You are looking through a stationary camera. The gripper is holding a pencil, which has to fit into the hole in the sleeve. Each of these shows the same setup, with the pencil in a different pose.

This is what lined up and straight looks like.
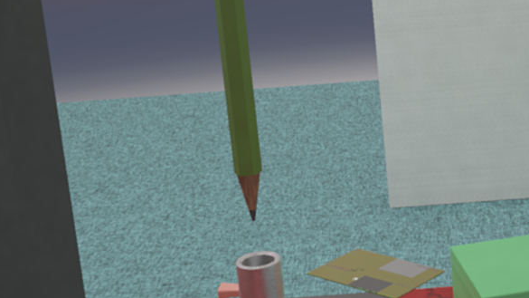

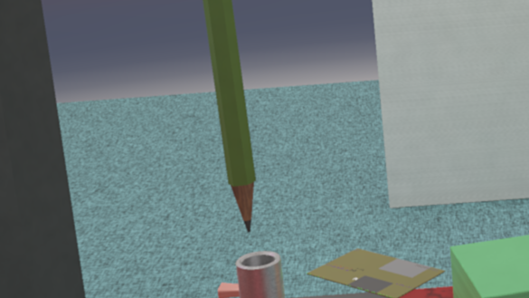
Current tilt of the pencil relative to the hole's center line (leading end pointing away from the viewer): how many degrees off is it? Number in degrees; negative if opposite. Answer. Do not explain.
-3
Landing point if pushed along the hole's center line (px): (252, 261)
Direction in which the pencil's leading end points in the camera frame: [0.10, 0.98, 0.16]

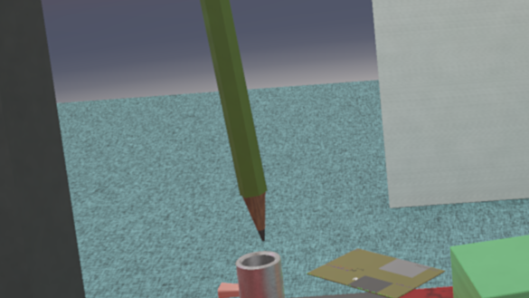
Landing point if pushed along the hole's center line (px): (265, 260)
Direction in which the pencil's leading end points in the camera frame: [0.16, 0.97, 0.21]

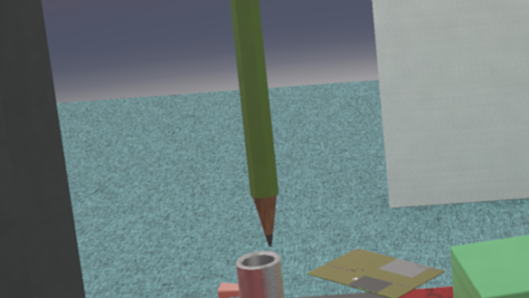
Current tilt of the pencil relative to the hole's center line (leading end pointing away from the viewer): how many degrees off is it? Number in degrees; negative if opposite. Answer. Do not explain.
-8
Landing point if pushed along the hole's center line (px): (272, 268)
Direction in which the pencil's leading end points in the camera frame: [0.09, 0.99, 0.08]
